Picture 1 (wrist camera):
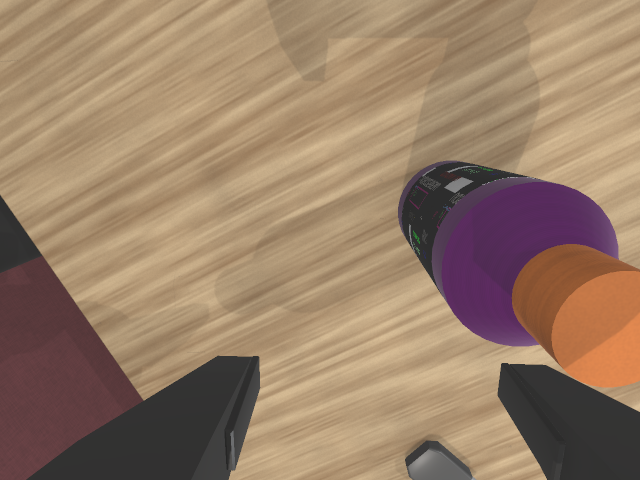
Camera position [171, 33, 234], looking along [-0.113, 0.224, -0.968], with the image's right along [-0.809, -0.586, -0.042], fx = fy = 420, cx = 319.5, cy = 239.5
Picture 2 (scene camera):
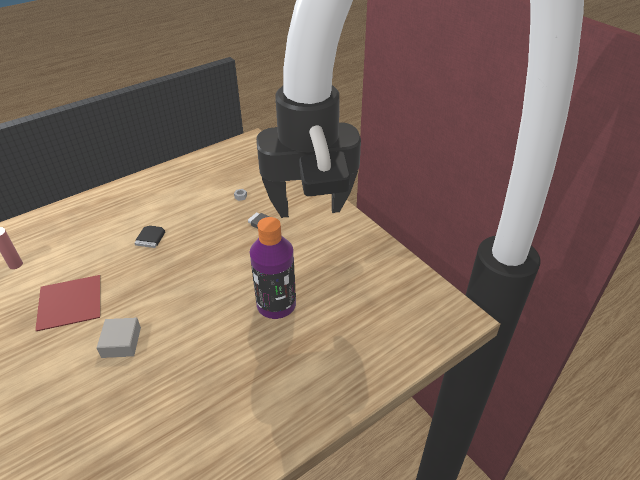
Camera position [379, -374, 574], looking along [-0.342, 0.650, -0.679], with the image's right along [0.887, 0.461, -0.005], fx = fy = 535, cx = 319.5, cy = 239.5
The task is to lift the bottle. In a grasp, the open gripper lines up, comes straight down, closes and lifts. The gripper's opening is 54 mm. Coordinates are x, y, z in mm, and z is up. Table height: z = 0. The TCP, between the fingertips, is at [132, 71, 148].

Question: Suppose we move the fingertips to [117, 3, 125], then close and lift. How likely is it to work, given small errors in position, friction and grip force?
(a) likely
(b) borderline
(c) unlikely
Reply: c
